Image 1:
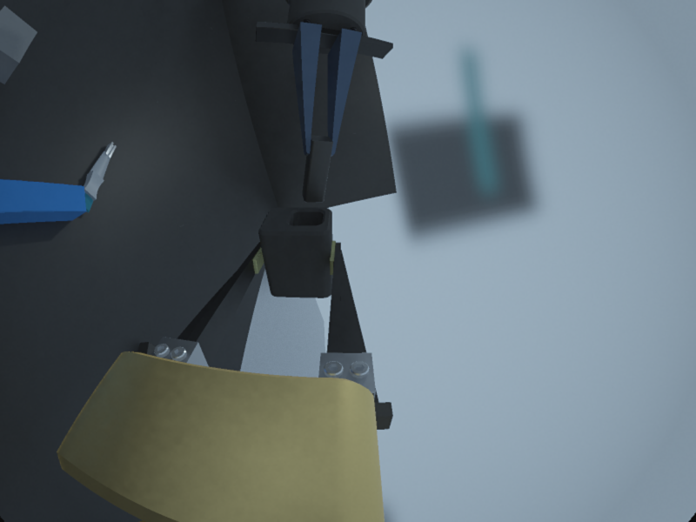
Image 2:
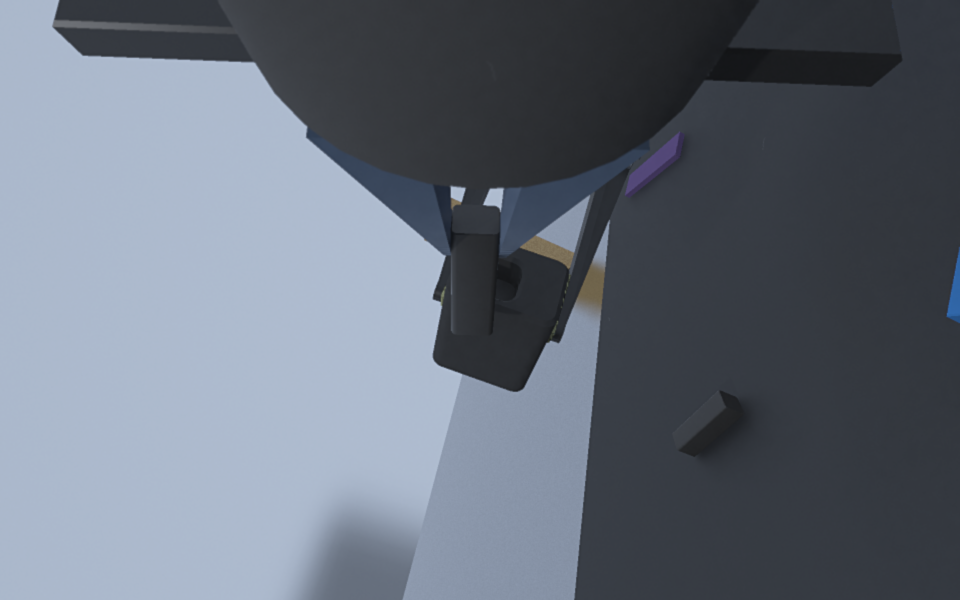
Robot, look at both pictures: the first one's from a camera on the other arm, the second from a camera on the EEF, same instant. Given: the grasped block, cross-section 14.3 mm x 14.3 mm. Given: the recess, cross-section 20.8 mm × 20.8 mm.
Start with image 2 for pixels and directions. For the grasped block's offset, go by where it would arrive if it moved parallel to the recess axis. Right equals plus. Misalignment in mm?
-3.0 mm

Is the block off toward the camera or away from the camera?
toward the camera

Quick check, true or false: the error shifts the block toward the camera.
True

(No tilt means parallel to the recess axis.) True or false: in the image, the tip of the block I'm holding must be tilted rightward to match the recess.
False

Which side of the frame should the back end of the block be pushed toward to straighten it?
Right

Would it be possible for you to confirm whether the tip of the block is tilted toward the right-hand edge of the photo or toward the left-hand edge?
It is tilted toward the right-hand edge.

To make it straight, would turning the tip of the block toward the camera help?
No

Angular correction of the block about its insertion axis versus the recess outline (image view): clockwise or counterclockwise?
clockwise

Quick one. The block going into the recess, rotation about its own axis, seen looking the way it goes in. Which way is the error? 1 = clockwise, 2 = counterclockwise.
2
